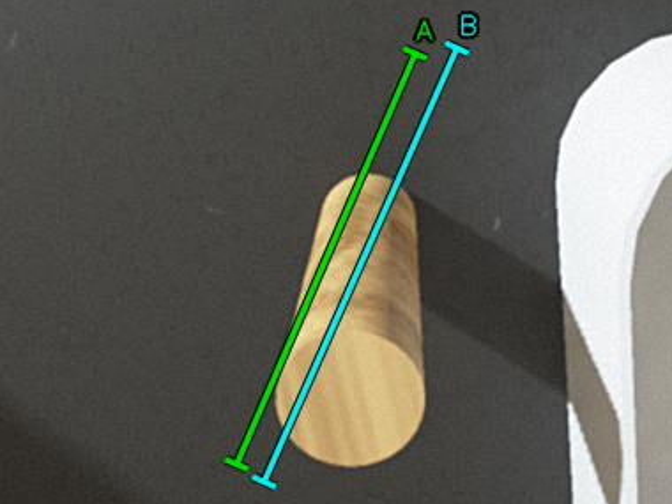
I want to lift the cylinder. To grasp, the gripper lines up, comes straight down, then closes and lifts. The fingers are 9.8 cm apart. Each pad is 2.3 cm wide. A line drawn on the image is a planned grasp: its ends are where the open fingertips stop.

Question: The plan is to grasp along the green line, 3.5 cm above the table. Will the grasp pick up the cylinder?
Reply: Yes.
